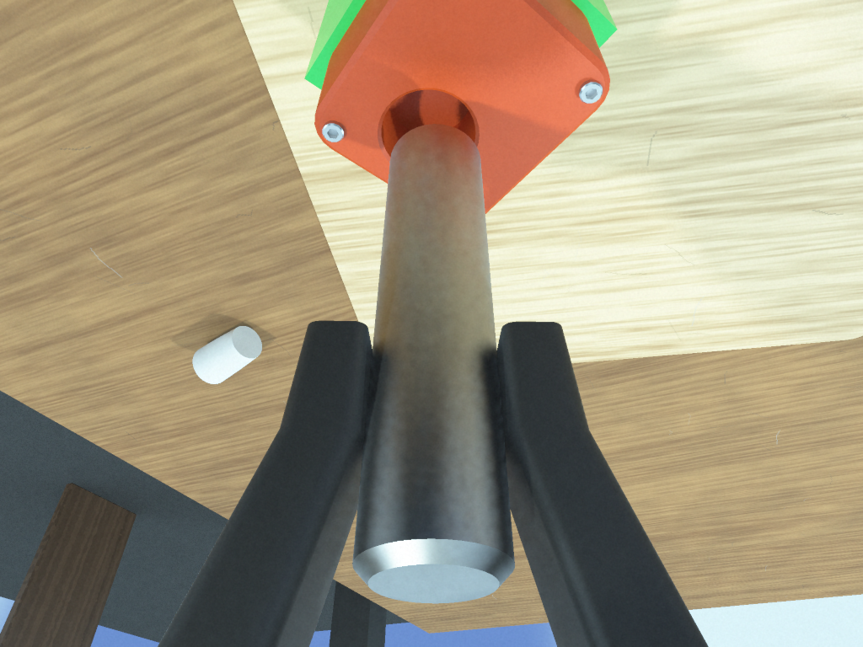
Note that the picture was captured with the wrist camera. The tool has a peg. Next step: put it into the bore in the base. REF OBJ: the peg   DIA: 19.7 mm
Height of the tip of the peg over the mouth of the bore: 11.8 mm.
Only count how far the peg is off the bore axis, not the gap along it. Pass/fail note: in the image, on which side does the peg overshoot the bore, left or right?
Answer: Right
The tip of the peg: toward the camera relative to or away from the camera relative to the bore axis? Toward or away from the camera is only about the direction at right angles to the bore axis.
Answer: toward
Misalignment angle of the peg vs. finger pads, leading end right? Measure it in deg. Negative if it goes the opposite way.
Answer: 0
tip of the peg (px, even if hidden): [435, 160]
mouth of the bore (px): [428, 136]
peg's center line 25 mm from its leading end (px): [435, 235]
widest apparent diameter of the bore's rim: 94 px
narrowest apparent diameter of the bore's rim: 84 px
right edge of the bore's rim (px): [475, 137]
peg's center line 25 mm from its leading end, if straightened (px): [435, 235]
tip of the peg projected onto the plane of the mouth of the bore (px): [435, 130]
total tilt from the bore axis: 0°
